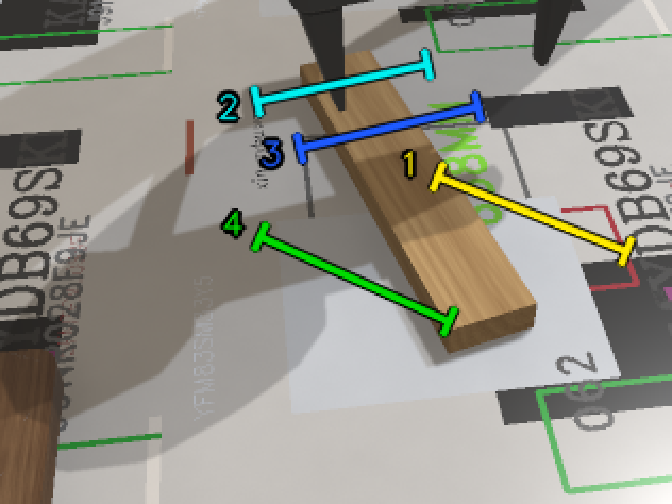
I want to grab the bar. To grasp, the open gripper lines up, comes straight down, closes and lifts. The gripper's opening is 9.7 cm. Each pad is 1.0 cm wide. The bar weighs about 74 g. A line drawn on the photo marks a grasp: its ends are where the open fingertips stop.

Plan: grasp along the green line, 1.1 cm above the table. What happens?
A finger hits the bar on the way in.
